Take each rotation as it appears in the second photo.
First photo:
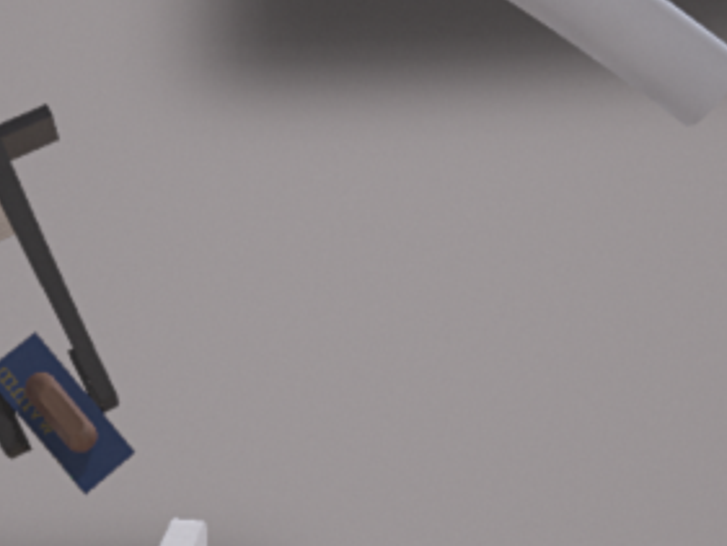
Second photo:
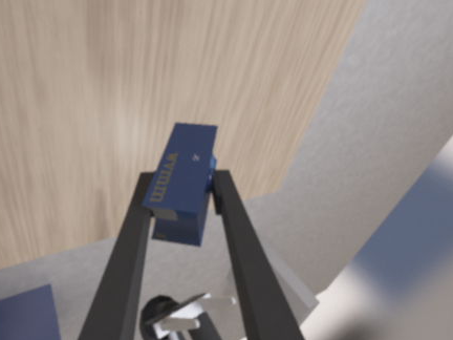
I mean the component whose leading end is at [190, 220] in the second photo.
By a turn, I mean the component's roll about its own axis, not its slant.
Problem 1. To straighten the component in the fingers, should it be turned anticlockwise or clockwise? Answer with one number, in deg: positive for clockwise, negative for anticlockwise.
-13

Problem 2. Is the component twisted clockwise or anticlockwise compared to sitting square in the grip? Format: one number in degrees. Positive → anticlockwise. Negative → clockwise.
-13
